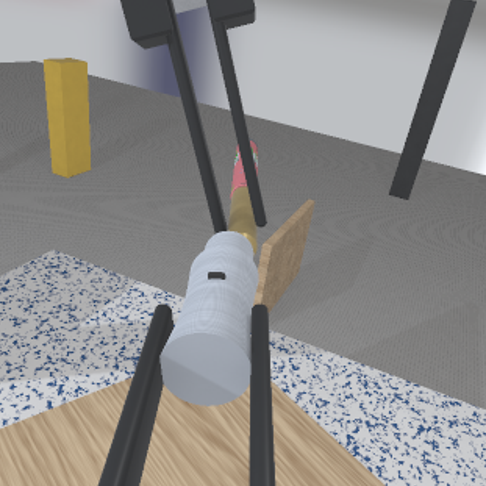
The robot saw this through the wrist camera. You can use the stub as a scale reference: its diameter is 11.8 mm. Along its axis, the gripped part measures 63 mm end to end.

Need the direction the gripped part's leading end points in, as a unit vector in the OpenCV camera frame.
[0.03, -0.50, 0.86]
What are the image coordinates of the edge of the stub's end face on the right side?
(252, 250)
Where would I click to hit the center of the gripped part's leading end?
(229, 253)
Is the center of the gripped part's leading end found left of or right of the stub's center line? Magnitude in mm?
left, 4.3 mm
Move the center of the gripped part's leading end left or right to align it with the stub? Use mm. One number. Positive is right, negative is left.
+4.3
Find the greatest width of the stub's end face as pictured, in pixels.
22 px
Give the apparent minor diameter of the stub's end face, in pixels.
20 px
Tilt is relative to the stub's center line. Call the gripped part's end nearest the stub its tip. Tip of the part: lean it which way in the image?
Left
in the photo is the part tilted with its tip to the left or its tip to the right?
right
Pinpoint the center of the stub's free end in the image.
(241, 249)
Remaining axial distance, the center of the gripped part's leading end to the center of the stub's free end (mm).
10.8 mm
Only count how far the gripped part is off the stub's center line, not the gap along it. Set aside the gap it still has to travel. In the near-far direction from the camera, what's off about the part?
It's too near the camera.
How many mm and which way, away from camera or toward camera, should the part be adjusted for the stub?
3.6 mm away from the camera.
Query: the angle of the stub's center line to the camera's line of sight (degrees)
27°
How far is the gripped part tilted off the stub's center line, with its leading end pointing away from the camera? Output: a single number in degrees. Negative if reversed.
+2
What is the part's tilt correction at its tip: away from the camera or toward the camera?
The tip needs 2° toward the camera.
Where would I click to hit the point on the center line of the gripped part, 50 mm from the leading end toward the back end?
(211, 338)
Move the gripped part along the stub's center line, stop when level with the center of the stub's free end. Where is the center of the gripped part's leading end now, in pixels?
(230, 239)
